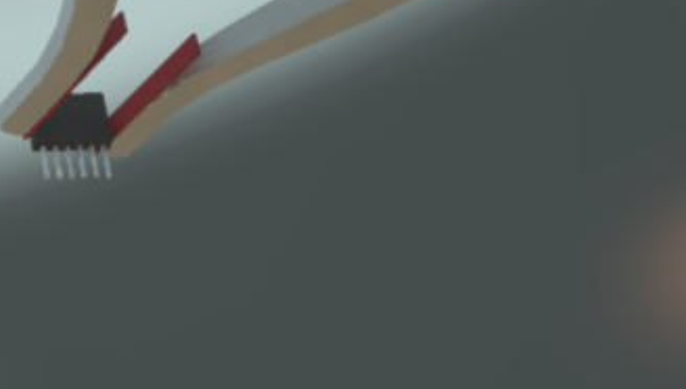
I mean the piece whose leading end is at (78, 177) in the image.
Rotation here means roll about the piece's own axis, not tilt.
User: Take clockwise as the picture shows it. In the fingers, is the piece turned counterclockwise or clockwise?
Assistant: counterclockwise
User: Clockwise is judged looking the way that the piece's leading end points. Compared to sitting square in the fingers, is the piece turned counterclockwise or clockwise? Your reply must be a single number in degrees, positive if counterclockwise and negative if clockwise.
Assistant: -21
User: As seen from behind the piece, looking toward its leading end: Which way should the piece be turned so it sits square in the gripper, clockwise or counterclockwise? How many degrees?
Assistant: counterclockwise, 21°
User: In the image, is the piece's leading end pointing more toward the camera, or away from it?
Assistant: toward
